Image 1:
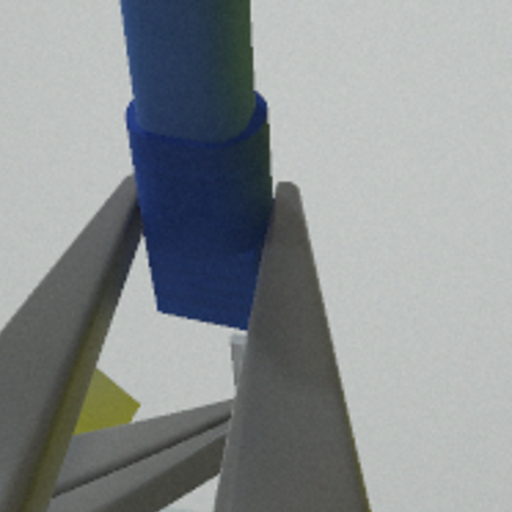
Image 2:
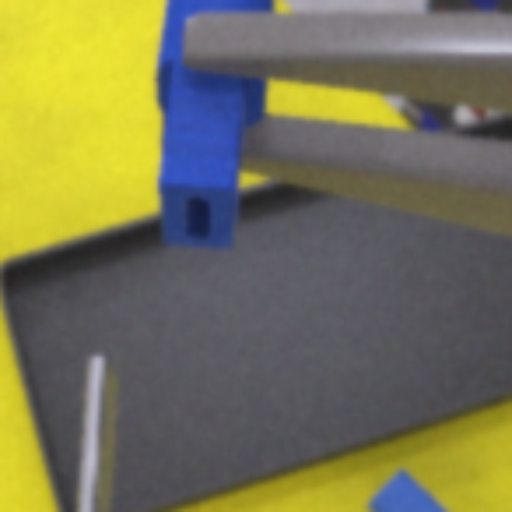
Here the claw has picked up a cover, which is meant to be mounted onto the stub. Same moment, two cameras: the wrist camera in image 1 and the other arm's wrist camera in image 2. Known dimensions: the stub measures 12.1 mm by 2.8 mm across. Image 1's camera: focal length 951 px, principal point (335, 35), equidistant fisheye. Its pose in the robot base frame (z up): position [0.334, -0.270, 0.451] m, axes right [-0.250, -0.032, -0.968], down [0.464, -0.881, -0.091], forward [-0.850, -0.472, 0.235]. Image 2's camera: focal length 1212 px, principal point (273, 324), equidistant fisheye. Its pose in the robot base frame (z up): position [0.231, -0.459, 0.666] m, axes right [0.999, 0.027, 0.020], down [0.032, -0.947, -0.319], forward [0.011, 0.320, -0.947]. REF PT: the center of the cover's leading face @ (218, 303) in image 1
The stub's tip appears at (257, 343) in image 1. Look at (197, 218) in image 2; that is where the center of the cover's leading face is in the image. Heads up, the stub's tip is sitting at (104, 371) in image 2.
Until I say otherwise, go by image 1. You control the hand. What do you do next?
Swing the cover's rear end 2.7 degrees farther from the camera, pivoting on its leading end. Turn it 3.5 degrees clockwise, as seen from its rear end. Shift the cover 7 mm right and 10 mm farther from the camera. Then slide it straight on.
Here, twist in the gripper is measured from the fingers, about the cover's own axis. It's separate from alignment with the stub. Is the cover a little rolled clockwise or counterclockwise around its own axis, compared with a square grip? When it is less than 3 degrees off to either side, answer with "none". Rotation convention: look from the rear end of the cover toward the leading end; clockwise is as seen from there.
Clockwise
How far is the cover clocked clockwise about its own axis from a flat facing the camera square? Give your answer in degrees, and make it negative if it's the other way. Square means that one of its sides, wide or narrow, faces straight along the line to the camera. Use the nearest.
23.9
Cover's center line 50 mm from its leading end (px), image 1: (192, 71)
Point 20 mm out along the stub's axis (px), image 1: (252, 272)
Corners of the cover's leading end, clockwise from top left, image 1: (176, 272), (279, 292), (262, 335), (156, 312)
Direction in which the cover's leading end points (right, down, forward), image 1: [0.00, 0.85, 0.52]
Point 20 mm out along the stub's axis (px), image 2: (114, 239)
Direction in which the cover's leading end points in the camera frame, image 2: [-0.07, 0.93, -0.36]
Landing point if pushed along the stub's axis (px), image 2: (189, 368)
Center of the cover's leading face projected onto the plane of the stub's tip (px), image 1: (227, 383)
